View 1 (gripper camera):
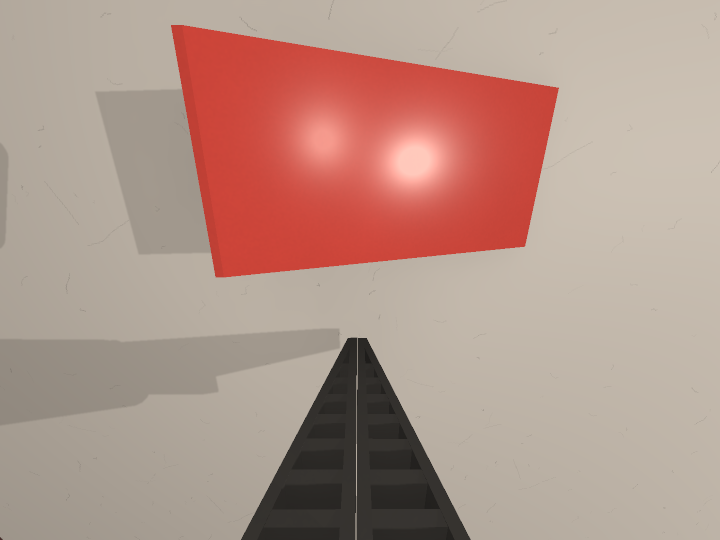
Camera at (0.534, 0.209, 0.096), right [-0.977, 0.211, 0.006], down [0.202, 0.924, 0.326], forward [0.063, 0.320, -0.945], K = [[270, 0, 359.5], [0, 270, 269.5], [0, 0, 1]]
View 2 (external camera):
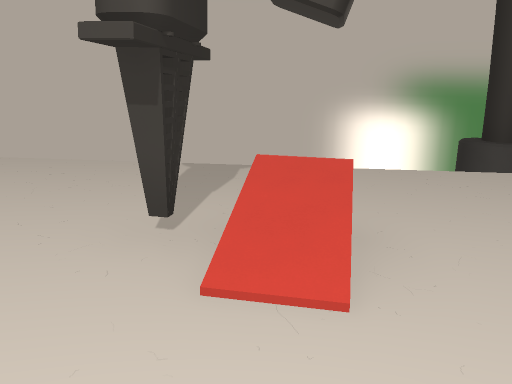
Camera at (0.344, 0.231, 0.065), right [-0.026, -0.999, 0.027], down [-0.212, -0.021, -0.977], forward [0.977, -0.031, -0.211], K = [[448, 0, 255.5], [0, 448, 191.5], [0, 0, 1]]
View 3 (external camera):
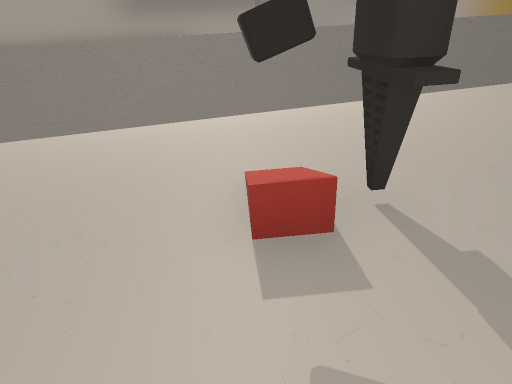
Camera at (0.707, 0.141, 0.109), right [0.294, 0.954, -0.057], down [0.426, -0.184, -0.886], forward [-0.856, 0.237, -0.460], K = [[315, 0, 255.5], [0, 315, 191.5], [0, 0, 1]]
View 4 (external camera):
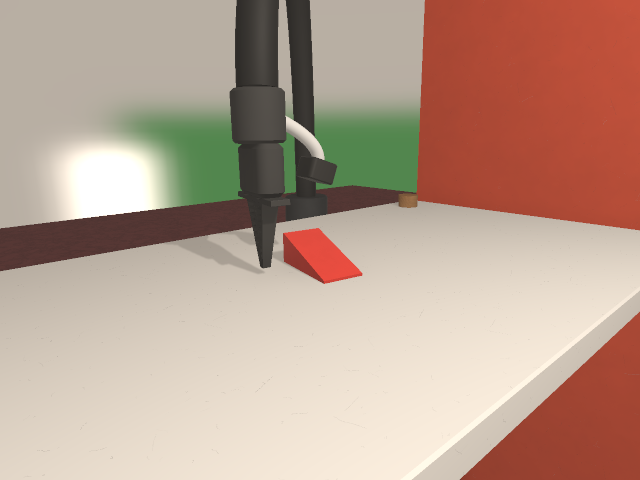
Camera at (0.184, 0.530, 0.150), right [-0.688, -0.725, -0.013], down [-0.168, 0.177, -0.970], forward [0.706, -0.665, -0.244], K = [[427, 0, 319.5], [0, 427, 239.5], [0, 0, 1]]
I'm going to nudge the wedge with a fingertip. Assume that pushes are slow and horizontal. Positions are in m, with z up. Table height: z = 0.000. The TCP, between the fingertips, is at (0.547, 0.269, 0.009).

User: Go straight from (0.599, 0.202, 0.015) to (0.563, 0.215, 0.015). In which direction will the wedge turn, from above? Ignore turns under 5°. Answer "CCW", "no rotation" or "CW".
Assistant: CCW
